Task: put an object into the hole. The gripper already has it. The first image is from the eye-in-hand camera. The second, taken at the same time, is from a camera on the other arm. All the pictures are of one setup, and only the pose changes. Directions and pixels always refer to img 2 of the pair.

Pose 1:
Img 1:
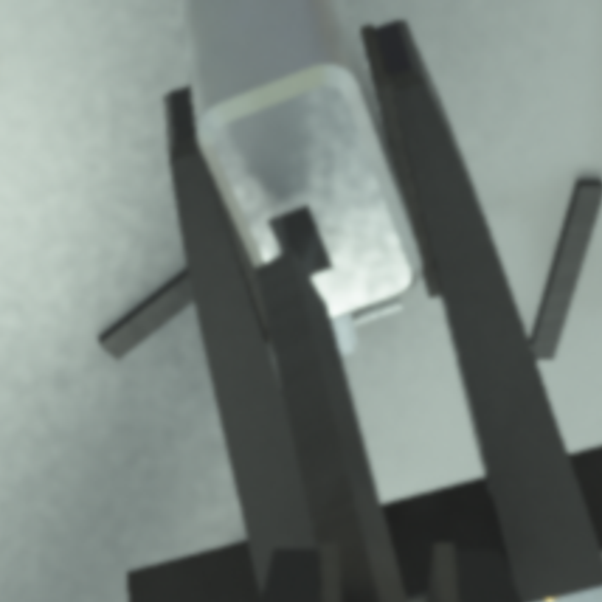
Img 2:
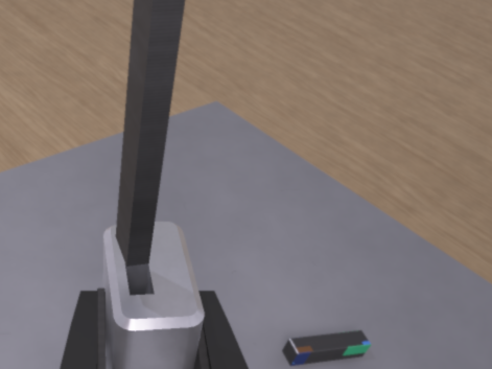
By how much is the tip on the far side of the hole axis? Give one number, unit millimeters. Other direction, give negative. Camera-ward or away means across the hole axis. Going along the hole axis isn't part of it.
0.2

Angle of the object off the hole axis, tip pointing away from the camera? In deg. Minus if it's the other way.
0

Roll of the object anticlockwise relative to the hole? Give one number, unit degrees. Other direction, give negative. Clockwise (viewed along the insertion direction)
8

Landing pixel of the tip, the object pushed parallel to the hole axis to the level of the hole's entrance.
(130, 277)

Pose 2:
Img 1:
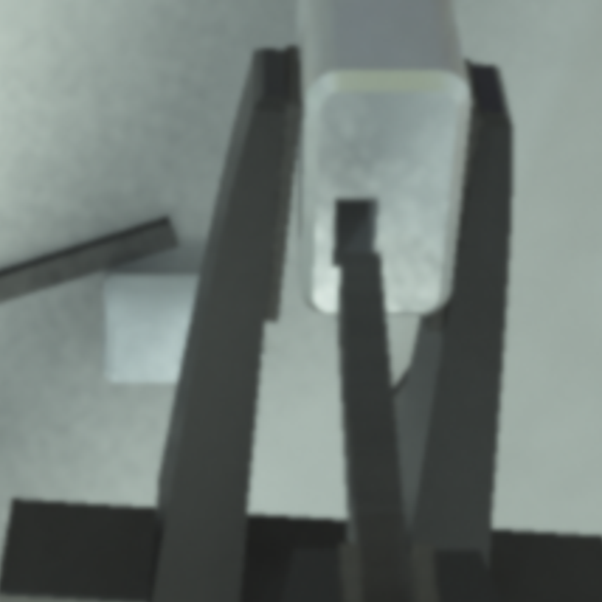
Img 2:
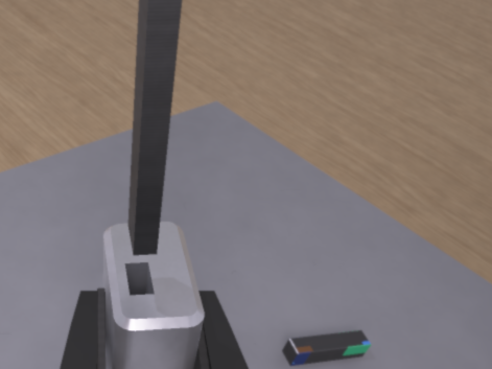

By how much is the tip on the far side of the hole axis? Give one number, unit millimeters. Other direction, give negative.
0.0

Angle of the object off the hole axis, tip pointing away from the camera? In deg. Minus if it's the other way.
0

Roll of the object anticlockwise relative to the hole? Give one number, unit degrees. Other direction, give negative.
0

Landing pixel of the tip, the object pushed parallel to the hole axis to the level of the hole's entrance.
(139, 278)

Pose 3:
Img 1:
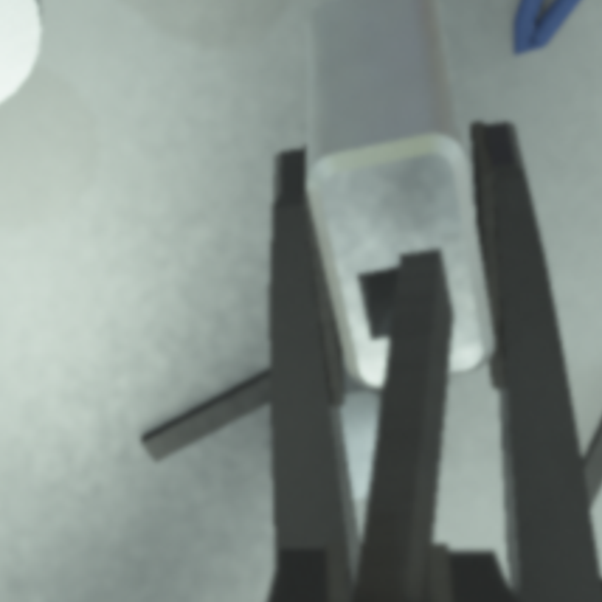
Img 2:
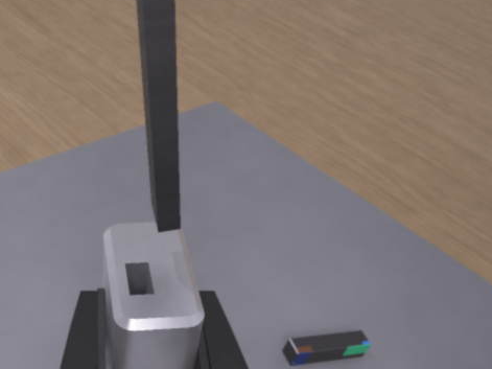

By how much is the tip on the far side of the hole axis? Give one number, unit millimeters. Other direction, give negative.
8.8

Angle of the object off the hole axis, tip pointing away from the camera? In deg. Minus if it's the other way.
5

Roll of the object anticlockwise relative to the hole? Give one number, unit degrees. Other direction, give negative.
1

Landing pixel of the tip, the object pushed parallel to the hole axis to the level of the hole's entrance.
(161, 252)

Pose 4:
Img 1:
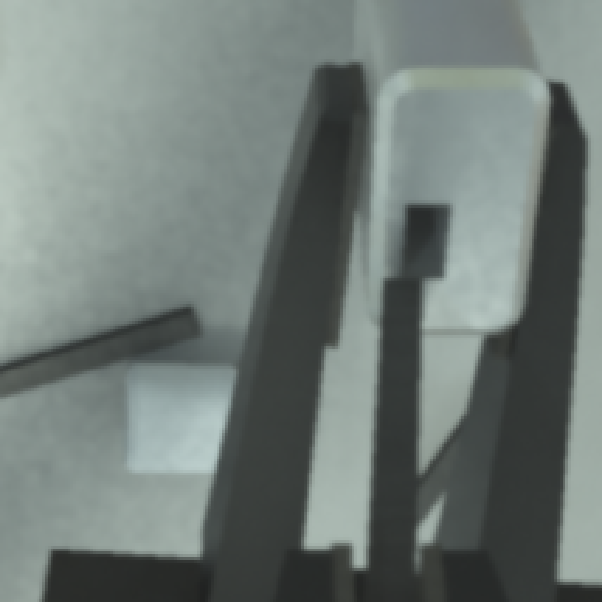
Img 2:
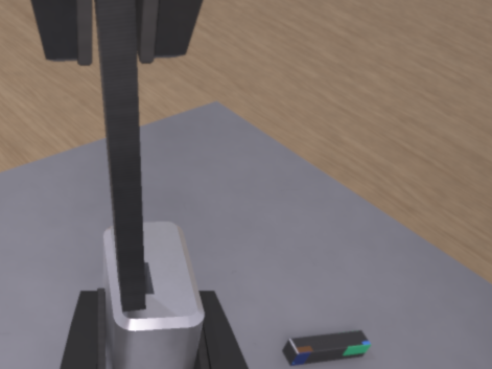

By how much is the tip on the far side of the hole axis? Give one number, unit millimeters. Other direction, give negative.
-7.9

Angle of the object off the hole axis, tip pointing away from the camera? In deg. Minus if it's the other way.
1

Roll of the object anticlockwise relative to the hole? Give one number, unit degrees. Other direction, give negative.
0

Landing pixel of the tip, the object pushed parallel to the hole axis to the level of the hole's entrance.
(131, 304)
